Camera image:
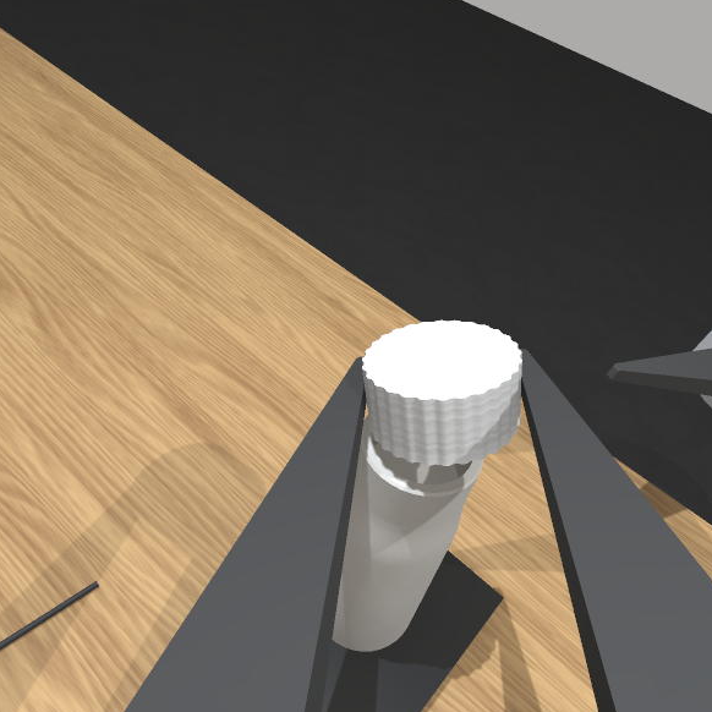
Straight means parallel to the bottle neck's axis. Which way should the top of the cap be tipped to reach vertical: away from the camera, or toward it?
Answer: toward
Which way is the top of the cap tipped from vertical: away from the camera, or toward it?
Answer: away
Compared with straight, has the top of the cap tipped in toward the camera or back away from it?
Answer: It has tipped 7 degrees back away from the camera.
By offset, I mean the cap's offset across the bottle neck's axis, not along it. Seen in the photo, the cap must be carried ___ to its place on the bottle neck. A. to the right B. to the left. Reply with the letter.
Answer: B
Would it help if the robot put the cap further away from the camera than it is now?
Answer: No
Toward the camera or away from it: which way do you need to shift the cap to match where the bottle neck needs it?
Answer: Toward
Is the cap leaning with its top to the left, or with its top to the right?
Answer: Top to the left
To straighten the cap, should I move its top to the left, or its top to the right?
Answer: Top to the right
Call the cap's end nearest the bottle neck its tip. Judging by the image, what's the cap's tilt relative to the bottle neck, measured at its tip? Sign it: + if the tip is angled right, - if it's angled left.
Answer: 19°
